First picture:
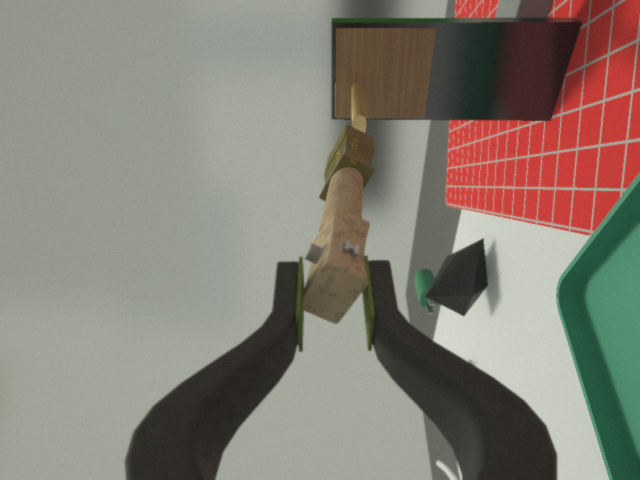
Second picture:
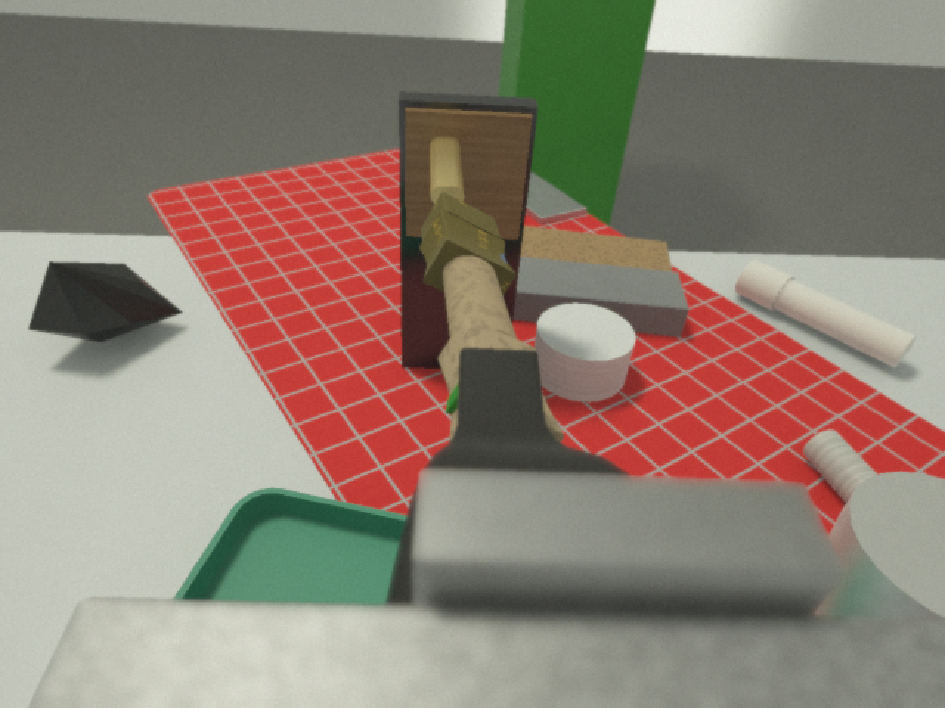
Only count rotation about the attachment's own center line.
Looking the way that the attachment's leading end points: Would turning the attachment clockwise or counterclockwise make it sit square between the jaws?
counterclockwise
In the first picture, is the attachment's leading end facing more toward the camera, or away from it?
away
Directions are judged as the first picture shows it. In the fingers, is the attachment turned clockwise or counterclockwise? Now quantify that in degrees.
clockwise, 27°
